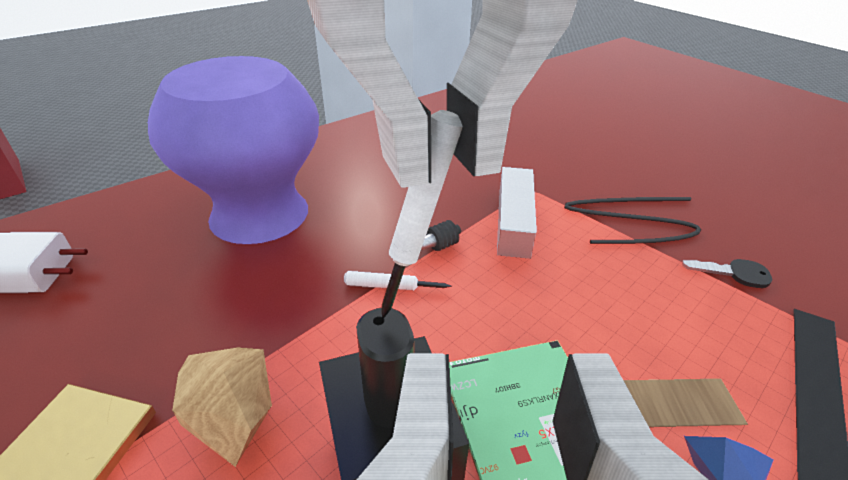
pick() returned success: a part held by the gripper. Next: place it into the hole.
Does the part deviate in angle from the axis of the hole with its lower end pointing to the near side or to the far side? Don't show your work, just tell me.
near side
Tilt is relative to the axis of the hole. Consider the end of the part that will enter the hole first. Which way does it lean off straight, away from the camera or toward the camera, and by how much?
Toward the camera, 11°
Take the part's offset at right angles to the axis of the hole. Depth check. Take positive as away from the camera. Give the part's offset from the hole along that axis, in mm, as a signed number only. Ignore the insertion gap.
-3
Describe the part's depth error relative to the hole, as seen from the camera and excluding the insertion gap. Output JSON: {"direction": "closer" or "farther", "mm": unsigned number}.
{"direction": "closer", "mm": 3}
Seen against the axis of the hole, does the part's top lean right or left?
right
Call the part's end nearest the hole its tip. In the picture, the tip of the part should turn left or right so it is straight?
right
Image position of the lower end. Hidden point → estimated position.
(382, 319)
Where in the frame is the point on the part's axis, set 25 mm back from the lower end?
(403, 256)
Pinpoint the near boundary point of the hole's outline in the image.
(378, 325)
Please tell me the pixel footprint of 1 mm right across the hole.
2.9
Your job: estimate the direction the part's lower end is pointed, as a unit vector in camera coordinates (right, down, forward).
[-0.29, 0.86, 0.43]
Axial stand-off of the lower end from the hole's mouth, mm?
3 mm
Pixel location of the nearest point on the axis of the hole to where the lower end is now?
(378, 313)
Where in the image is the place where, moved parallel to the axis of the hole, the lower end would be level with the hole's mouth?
(383, 326)
